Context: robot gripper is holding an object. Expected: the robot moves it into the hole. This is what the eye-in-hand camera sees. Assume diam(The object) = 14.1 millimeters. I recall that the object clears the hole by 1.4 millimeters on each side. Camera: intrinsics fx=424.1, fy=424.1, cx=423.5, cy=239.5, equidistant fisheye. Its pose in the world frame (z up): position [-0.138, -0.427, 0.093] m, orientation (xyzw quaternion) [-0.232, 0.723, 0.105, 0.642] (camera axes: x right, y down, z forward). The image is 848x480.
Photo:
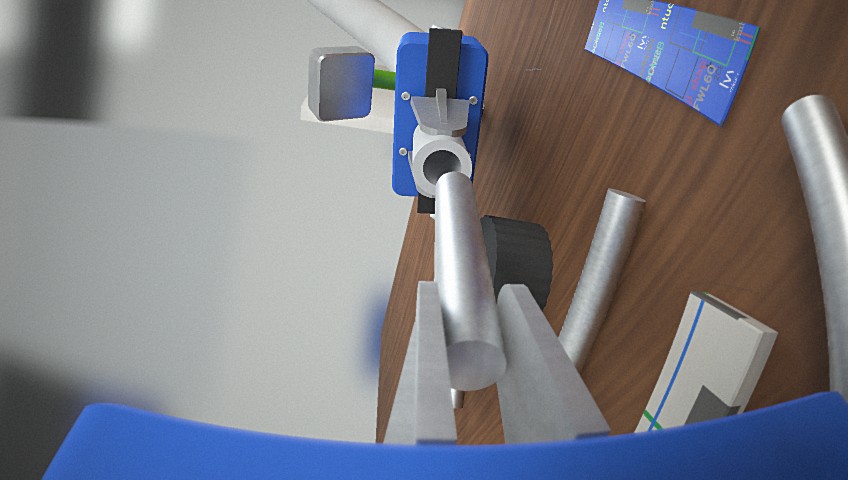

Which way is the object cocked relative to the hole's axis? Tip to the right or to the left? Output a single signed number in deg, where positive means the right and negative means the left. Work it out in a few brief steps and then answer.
Tip at [454, 189]
50 mm back along its center line: [461, 260]
If it were straight, that would be at [469, 257]
The difference has a component of 9.4 px to the left
At about 3.79 px/mm, that's 9.4 / 3.79 = 2.5 mm
Its rear end leans asin(2.5 / 50) = 3° that way, so its tip points to the right
Answer: +3
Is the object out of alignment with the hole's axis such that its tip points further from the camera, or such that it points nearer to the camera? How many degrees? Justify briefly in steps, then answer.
If it were straight, the object would be seen about 21° from end-on
It's seen about 22° from end-on
Its rear end leans 22 - 21 = 1° further from the camera, so its tip points nearer to the camera
Answer: Nearer, 1°
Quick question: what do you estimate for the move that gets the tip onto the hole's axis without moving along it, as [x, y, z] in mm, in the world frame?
[0.1, 2.1, 2.4]
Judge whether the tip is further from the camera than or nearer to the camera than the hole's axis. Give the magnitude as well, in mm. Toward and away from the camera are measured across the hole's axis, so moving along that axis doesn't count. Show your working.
Tip at [454, 189], hole at [442, 168]
Gap along the axis ≈ 30.2 mm
Pushed straight in, it lands at [448, 165]
Its miss has a component of 2.2 px nearer to the camera
Scale that way ≈ 2.18 px/mm
Offset = 2.2 / 2.18 = 1.0 mm
Answer: Nearer, 1.0 mm
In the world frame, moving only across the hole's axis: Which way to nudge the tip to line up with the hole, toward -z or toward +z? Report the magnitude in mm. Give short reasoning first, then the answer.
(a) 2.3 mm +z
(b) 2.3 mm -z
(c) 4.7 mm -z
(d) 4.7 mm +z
Move to the right ≈ -3.0 mm, along [-0.05, -0.41, -0.91]
Move further from the camera ≈ 1.0 mm, along [-0.02, 0.91, -0.41]
z: -3.0 × -0.91 + 1.0 × -0.41 = 2.3 mm
Answer: a
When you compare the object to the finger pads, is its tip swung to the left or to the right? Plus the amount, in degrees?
Right, 3°
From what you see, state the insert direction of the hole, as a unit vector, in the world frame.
[1.00, 0.00, -0.05]
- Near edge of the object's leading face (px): [450, 171]
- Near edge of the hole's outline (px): [438, 150]
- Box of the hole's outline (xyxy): [422, 149, 461, 186]
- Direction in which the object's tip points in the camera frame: [0.03, -0.48, 0.88]
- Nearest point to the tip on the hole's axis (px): [446, 193]
